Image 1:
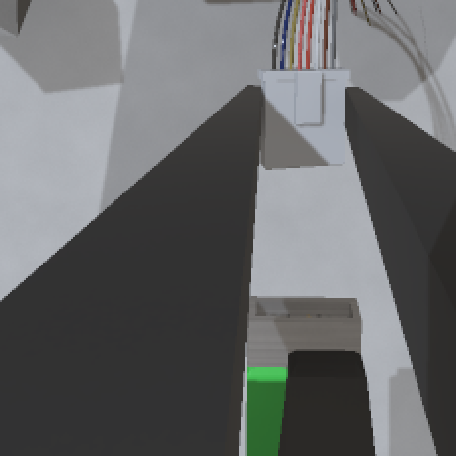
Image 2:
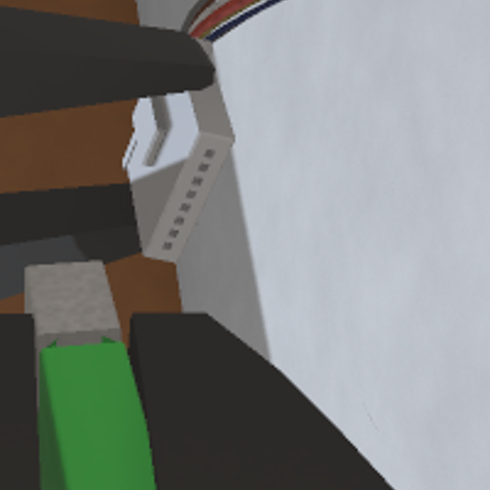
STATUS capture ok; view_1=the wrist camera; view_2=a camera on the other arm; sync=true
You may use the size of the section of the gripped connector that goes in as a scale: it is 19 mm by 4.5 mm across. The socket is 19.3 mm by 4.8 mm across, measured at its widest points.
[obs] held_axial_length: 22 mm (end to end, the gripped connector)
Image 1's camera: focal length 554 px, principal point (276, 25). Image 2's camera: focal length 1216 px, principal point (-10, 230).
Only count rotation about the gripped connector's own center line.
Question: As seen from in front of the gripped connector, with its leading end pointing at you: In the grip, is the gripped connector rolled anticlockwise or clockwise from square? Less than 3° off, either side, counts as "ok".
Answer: clockwise
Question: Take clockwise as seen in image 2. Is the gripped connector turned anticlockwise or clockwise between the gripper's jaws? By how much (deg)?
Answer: clockwise, 16°
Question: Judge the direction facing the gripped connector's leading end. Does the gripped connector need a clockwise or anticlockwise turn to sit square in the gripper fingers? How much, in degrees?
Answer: anticlockwise, 16°
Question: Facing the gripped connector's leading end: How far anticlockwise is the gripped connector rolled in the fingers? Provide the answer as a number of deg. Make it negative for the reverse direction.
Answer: -16
